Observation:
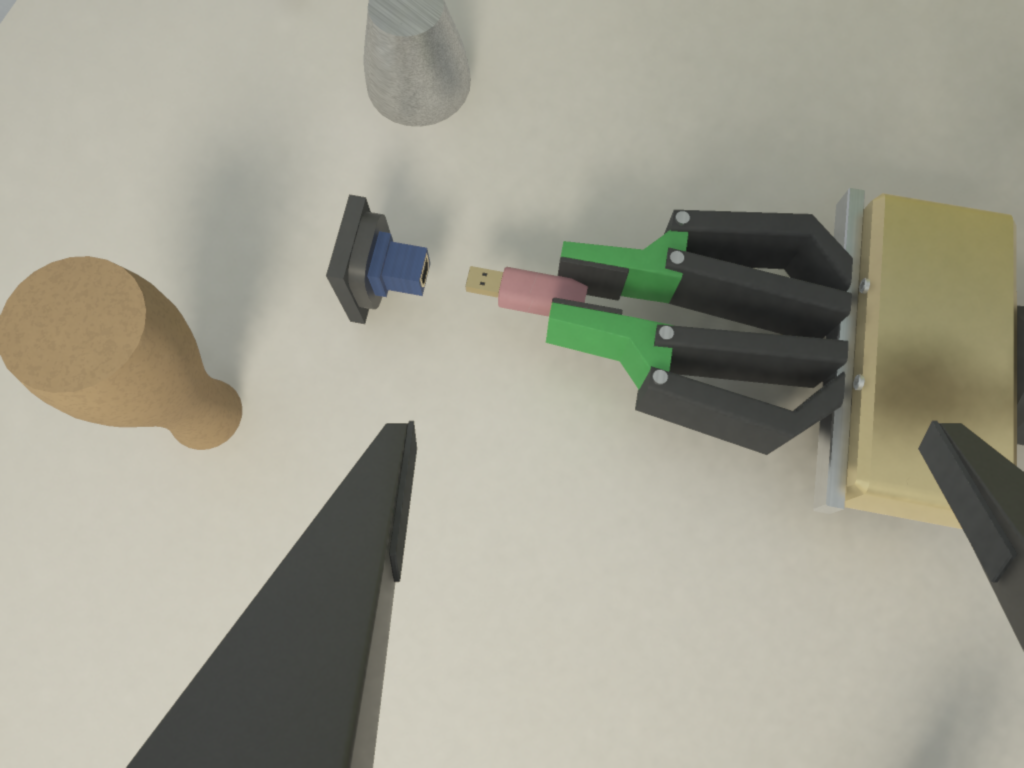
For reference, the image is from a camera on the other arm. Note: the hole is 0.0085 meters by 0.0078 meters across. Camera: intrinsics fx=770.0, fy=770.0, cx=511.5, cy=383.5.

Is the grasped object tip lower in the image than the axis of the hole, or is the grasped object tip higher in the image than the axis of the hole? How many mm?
lower, 0.2 mm
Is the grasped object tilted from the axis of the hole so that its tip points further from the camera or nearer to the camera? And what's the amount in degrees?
further, 0.3°
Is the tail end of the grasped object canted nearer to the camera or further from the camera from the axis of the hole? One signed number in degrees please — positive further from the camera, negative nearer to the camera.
-0.3
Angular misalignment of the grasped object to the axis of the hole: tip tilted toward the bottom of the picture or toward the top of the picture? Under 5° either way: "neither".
neither
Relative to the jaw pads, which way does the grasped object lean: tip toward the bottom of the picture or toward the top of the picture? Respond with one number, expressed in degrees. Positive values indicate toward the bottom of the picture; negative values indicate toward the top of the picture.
-0.6
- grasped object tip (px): (468, 280)
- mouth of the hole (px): (424, 272)
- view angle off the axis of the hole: 79.3°
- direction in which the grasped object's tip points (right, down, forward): [-0.98, -0.19, 0.06]
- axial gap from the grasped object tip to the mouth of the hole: 15.5 mm
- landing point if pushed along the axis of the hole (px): (424, 272)
